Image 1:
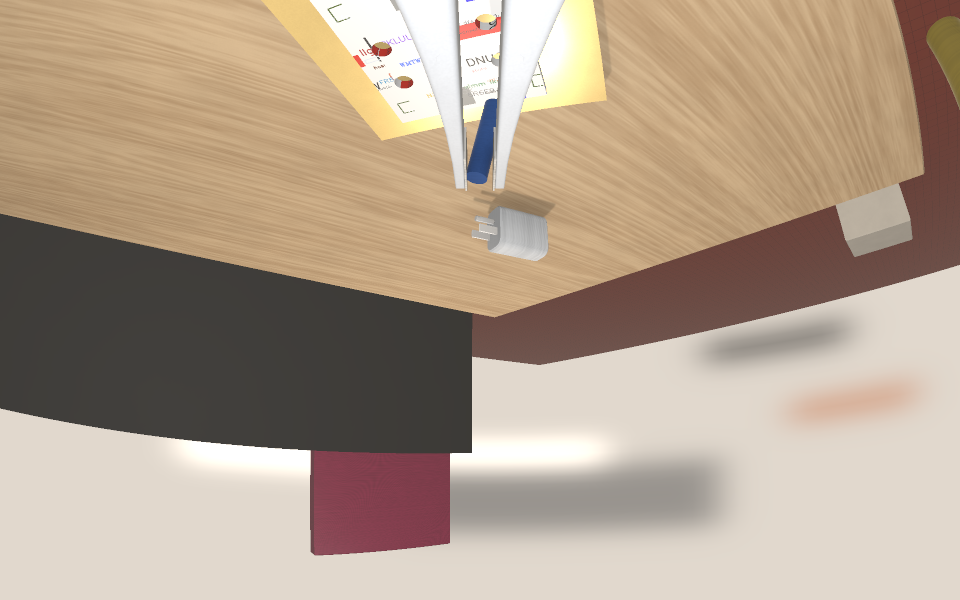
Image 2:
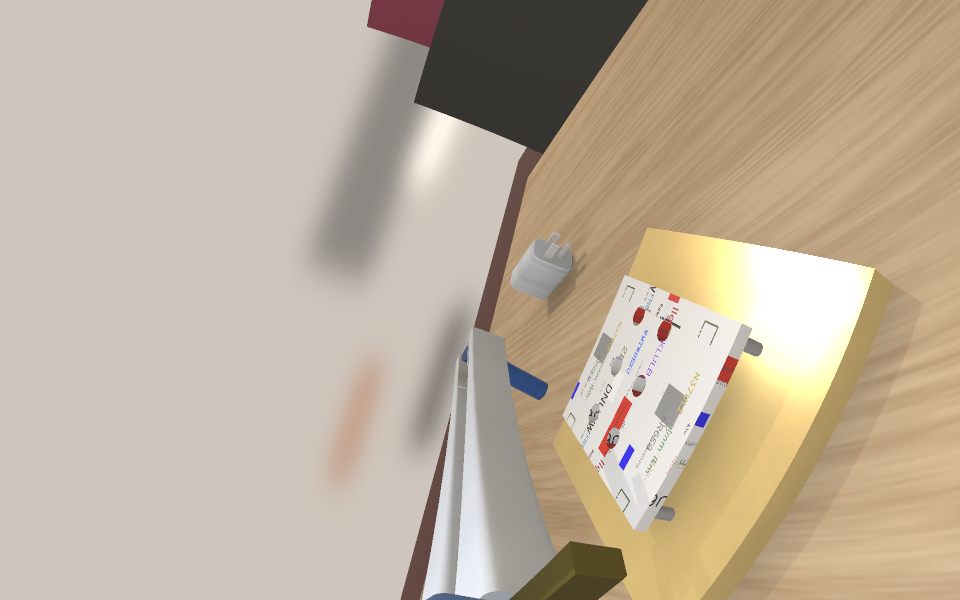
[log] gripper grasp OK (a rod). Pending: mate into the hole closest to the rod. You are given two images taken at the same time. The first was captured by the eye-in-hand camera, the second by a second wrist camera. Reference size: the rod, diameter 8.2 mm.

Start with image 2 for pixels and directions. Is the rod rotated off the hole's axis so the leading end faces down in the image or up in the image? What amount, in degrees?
Down, 9°
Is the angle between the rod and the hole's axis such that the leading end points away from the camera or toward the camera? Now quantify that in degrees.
Away, 8°
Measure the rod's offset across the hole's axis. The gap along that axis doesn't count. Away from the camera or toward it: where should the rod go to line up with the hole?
Away from it
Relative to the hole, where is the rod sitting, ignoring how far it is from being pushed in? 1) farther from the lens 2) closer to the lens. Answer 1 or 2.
2
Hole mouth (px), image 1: (501, 60)
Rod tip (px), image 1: (494, 105)
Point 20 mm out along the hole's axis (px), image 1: (502, 92)
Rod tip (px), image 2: (541, 391)
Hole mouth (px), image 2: (593, 413)
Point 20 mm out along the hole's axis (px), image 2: (554, 401)
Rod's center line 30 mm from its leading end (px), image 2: (482, 359)
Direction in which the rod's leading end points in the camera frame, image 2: [0.83, 0.48, 0.27]
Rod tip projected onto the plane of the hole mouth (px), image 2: (598, 408)
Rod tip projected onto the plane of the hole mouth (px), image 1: (493, 59)
